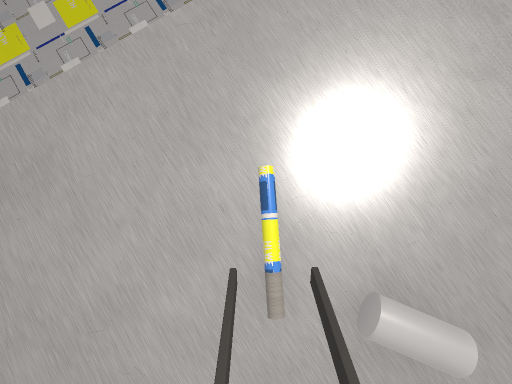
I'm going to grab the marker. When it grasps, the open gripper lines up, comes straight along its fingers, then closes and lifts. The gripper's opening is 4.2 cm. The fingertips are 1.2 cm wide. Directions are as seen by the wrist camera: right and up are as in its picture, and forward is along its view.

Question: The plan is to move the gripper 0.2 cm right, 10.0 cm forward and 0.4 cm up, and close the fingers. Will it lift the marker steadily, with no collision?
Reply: Yes.

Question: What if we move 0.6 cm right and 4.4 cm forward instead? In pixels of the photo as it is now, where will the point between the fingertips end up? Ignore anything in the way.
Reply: (278, 256)

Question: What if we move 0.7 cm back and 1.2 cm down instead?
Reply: (274, 301)
